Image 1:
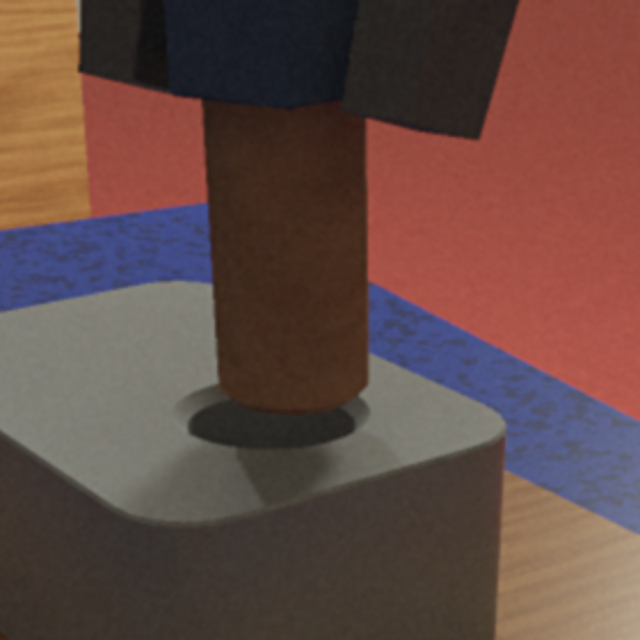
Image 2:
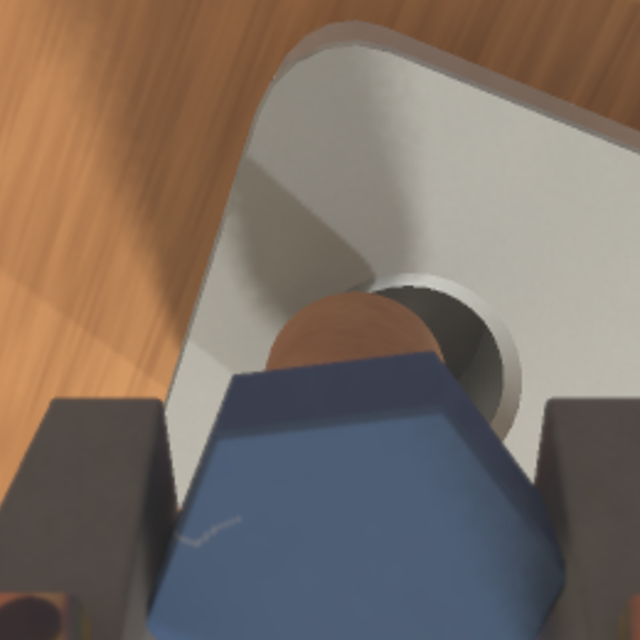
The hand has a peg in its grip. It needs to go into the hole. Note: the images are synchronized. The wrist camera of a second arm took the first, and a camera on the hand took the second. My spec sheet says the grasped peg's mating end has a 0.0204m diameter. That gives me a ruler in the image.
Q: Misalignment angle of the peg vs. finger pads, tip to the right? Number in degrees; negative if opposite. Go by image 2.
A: 0
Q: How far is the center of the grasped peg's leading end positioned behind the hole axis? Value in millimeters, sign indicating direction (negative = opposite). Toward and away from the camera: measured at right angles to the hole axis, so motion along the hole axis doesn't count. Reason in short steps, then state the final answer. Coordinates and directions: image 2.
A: Image 2: tip at [355, 378], hole at [406, 388]
Image 1: tip at [294, 390], hole at [271, 411]
Let g be the gap along the axis, d the offset away from image 2's camera, and s the offset to the right in image 2
s ≈ -5.9 mm
In image 2 it looks -1.8 mm out along the axis: 0.34 g + 0.94 d + 0.06 s = -1.8
In image 1 it looks 2.9 mm out along the axis: 0.93 g + 0.31 d + 0.19 s = 2.9
Solving: g = 5.5 mm, d = -3.5 mm
So: -3.5
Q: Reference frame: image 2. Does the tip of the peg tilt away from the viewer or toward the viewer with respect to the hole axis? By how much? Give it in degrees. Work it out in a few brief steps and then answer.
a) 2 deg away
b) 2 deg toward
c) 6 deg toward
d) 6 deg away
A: If it were straight, the peg would be seen about 19° from end-on
It's seen about 17° from end-on
Its tail end leans 19 - 17 = 2° toward the viewer, so its tip points away from the viewer
So: a
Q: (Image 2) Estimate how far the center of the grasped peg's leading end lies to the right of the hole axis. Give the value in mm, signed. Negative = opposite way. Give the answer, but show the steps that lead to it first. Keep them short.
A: Tip at [355, 378], hole at [406, 388]
Gap along the axis ≈ 5.4 mm
Pushed straight in, it lands at [355, 363]
Its miss has a component of 49.5 px to the left
Scale that way ≈ 8.43 px/mm
Offset = 49.5 / 8.43 = 5.9 mm
So: -5.9
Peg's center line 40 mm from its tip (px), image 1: [283, 86]
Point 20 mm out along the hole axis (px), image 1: [268, 270]
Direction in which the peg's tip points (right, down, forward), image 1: [0.01, 0.85, 0.52]
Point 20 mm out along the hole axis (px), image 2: [413, 452]
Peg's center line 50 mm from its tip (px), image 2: [354, 567]
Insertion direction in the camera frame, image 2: [0.00, -0.47, 0.88]
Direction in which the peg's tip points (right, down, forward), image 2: [0.00, -0.43, 0.90]
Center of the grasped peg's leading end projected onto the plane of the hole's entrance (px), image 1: [294, 427]
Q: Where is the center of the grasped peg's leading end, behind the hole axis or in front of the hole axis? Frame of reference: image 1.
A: In front
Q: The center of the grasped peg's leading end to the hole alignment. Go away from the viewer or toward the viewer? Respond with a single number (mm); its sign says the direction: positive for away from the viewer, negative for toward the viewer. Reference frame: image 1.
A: 6.1
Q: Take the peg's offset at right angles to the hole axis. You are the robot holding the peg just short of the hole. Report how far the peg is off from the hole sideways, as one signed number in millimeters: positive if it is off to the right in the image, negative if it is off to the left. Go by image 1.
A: +3.2 mm
